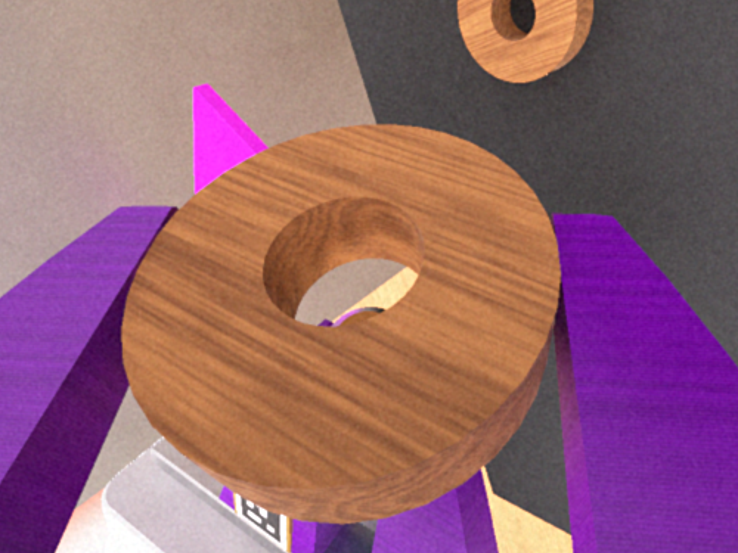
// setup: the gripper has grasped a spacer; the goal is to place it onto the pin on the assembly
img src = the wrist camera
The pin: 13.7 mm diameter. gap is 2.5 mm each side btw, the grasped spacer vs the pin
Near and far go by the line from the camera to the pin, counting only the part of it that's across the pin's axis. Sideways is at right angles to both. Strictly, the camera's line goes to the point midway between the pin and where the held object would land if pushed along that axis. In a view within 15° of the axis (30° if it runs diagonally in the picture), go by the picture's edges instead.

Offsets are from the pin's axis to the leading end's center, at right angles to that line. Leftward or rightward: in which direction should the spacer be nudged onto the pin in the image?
Leftward
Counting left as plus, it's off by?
-1.0 mm
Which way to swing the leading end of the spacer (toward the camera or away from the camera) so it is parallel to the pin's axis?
Away
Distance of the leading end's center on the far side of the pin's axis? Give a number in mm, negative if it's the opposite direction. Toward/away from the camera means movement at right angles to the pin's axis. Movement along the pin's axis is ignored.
-2.6
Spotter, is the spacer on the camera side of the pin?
Yes
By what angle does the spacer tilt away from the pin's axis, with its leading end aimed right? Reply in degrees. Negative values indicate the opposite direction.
1
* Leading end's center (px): [363, 313]
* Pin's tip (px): [364, 338]
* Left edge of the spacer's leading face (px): [176, 380]
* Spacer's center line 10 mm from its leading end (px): [349, 269]
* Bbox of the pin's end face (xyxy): [332, 311, 395, 368]
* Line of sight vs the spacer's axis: 34°
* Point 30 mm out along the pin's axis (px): [321, 208]
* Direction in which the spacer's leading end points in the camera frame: [0.07, 0.68, 0.73]
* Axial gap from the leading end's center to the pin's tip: 11.0 mm
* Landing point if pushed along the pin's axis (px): [375, 351]
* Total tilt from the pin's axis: 2°
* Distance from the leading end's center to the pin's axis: 2.8 mm
